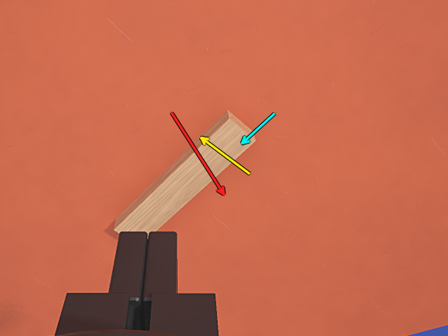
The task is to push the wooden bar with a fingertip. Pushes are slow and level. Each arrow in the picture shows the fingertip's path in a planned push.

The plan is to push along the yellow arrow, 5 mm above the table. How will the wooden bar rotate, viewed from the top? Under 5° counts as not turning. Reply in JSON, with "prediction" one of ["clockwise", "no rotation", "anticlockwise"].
{"prediction": "anticlockwise"}
